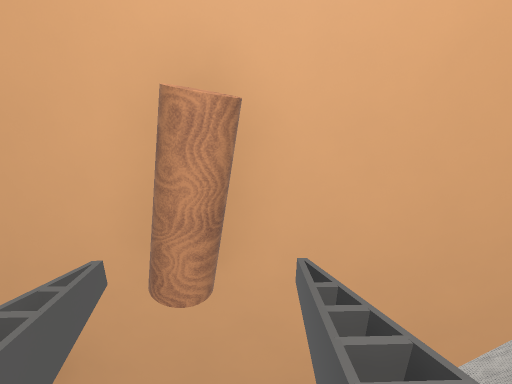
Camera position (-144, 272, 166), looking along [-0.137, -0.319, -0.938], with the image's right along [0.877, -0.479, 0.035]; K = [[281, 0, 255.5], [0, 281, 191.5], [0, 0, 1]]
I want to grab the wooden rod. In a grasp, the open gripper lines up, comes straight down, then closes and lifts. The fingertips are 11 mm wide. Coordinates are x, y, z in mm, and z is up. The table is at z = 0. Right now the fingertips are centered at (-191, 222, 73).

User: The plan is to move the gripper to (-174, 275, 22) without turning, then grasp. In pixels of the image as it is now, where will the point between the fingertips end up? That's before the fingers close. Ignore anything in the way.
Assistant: (188, 113)

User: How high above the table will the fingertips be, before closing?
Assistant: 22 mm

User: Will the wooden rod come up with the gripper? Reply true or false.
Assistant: true
